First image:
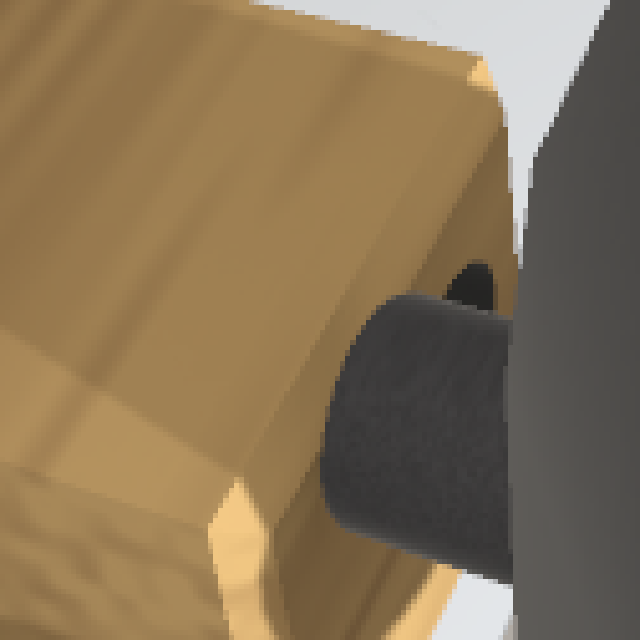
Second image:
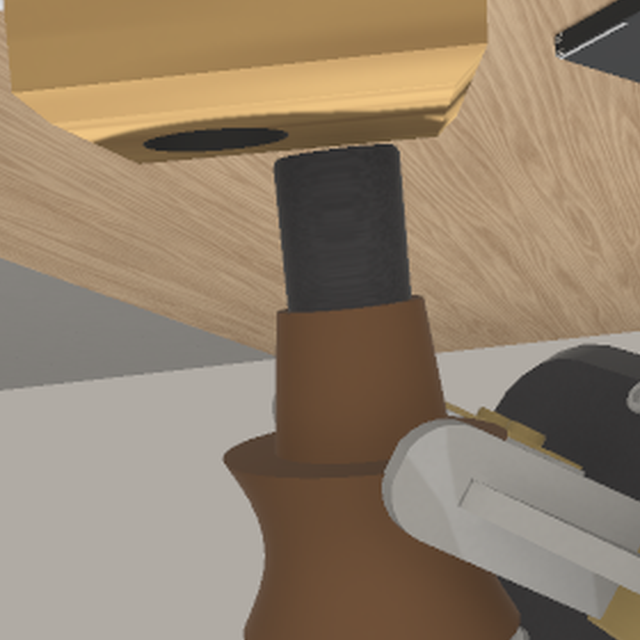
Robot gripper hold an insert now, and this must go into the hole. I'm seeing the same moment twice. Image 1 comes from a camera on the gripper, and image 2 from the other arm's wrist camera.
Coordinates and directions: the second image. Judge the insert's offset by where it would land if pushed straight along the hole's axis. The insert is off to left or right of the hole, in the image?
Right
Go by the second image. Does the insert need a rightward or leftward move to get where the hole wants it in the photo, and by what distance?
Leftward, 12.3 mm
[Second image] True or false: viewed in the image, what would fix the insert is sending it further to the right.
False
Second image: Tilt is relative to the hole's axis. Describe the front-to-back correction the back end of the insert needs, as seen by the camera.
Leaning toward the camera
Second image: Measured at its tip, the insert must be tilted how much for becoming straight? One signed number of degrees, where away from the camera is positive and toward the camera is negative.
+2°
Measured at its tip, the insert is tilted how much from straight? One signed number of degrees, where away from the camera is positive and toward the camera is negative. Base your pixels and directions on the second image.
-2°
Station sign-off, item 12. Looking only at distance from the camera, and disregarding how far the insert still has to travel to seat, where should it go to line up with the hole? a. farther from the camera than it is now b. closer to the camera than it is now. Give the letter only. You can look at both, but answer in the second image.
b
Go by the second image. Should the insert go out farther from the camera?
No
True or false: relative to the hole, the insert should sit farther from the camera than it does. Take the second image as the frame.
False
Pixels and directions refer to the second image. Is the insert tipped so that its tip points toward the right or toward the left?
Its tip points toward the left.
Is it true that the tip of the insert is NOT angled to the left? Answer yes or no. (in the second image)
no
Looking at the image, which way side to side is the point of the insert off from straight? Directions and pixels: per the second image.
Left
